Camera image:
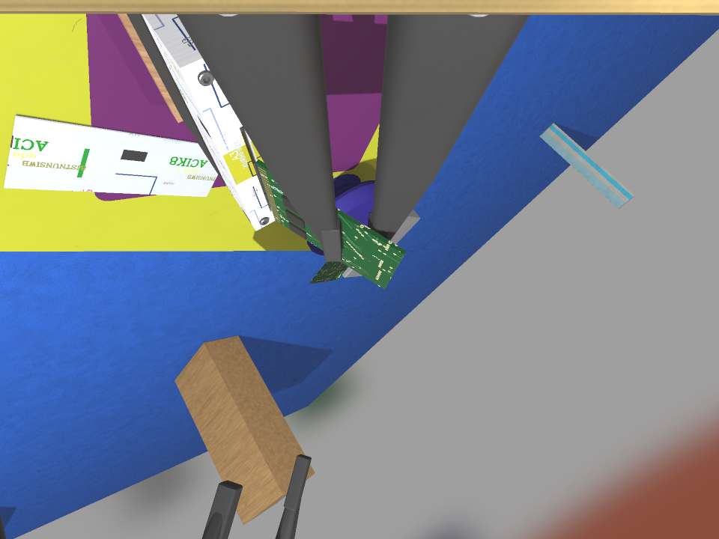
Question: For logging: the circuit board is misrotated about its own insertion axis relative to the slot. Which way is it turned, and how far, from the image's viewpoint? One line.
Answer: counterclockwise 4 degrees

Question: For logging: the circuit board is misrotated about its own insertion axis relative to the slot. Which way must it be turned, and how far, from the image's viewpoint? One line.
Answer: clockwise 4 degrees

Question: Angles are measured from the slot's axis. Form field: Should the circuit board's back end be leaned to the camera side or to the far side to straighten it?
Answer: The back end should be leaned 13° to the camera side.

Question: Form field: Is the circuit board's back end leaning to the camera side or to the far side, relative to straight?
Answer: The back end leans 13° to the far side.

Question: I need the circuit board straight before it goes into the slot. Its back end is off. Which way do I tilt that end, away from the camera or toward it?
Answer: Toward the camera.

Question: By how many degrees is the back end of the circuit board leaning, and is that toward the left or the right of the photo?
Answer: 22°, toward the right.

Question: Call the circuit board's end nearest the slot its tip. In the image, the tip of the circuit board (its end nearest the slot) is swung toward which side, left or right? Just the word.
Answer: left

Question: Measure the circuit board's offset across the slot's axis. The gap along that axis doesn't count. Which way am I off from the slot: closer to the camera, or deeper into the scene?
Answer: Deeper into the scene.

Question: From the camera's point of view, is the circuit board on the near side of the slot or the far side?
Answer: The far side.

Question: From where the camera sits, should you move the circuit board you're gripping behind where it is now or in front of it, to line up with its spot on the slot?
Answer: In front
